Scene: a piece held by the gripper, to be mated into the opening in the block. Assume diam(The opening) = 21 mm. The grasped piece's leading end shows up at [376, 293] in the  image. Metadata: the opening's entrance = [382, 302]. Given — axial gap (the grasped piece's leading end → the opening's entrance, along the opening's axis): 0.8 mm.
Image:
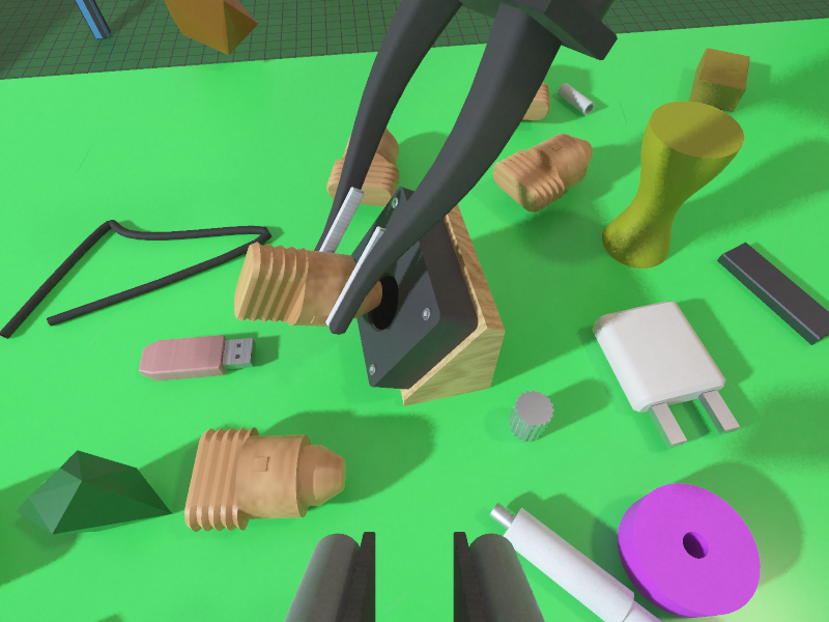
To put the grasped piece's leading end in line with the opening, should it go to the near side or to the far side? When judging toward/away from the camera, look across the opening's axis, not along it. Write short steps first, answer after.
Tip at [376, 293], opening at [382, 302]
Gap along the axis ≈ 0.8 mm
Pushed straight in, it lands at [378, 294]
Its miss has a component of 5.8 px to the far side
Scale that way ≈ 1.27 px/mm
Offset = 5.8 / 1.27 = 4.6 mm
So: Near side
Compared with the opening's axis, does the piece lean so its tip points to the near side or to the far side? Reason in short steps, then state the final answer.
If it were straight, the piece would be seen about 61° from end-on
It's seen about 65° from end-on
Its rear end leans 65 - 61 = 4° to the far side, so its tip points to the near side
So: Near side
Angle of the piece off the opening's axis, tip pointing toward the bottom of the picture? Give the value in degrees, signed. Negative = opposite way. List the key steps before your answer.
Tip at [376, 293]
50 mm back along its center line: [243, 282]
If it were straight, that would be at [247, 268]
The difference has a component of 14.4 px toward the bottom of the picture
At about 2.96 px/mm, that's 14.4 / 2.96 = 4.9 mm
Its rear end leans asin(4.9 / 50) = 6° that way, so its tip points toward the top of the picture
So: -6
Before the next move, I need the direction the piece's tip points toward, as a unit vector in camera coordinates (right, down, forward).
[0.87, 0.06, 0.49]
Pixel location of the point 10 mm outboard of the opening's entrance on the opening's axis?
[359, 298]
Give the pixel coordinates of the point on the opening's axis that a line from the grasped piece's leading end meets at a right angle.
[380, 301]
